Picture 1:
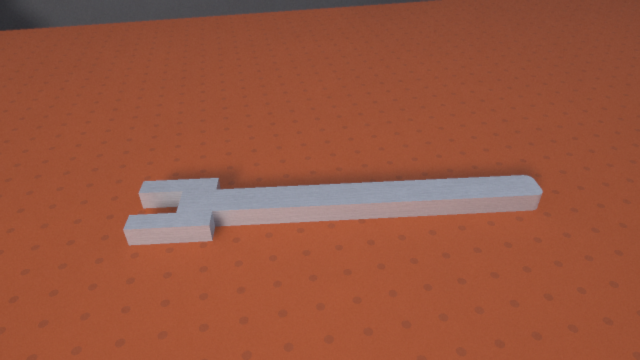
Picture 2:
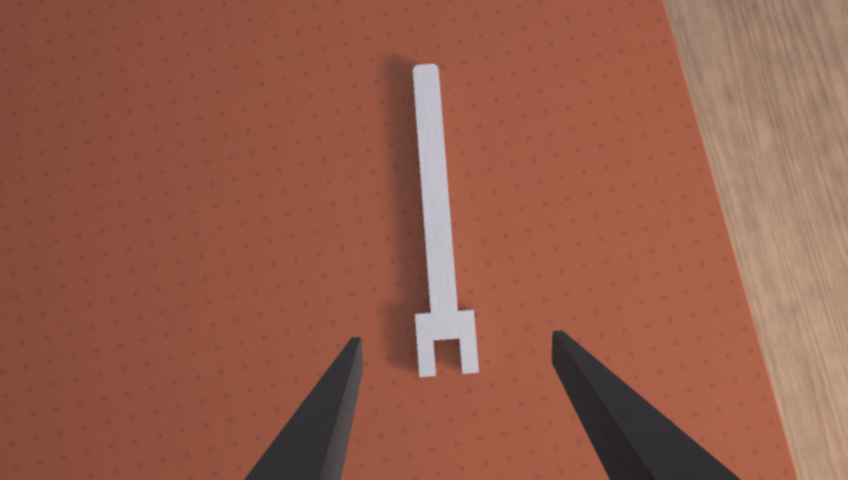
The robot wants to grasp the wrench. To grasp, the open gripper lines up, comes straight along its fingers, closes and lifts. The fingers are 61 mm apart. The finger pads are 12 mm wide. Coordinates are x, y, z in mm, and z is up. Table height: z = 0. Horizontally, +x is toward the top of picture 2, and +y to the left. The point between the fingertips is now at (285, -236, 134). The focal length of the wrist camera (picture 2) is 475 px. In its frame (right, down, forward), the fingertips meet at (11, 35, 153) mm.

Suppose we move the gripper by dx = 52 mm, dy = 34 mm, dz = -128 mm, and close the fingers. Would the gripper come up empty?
Yes.

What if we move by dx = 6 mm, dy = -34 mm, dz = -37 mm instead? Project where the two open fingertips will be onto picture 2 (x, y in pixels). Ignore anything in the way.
(460, 324) and (612, 319)

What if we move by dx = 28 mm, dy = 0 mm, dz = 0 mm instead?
(363, 264) and (549, 258)
